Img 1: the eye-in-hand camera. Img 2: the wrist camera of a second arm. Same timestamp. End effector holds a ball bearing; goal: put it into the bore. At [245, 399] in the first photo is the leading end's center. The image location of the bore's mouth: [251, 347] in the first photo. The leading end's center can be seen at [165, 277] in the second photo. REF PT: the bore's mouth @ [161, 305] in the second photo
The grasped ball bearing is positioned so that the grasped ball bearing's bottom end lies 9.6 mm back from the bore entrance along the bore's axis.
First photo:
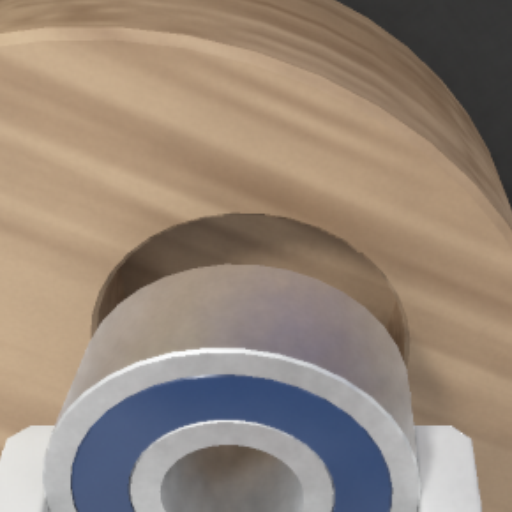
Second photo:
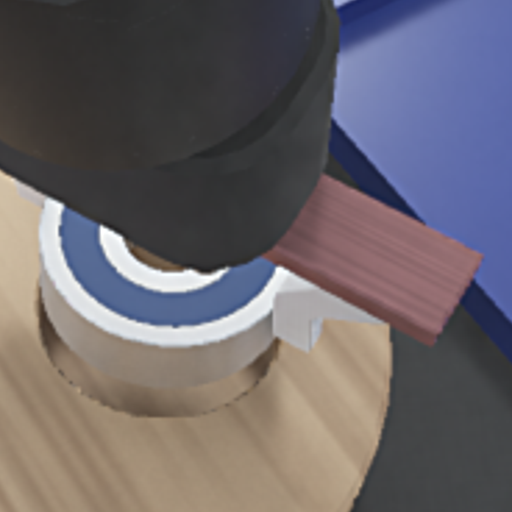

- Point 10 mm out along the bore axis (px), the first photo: [243, 401]
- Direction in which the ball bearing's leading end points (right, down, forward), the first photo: [0.00, -0.40, 0.92]
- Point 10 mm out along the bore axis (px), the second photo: [164, 275]
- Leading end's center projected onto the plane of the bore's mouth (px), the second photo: [162, 305]
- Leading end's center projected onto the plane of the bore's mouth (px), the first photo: [252, 347]
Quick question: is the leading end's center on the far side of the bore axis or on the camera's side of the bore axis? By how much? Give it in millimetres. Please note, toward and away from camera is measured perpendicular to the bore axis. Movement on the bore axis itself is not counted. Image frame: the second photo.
Camera's side, 0.1 mm
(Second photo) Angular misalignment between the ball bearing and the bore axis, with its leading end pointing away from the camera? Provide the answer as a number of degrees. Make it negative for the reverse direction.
0
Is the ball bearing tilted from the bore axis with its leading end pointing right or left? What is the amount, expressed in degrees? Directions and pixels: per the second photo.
0 deg
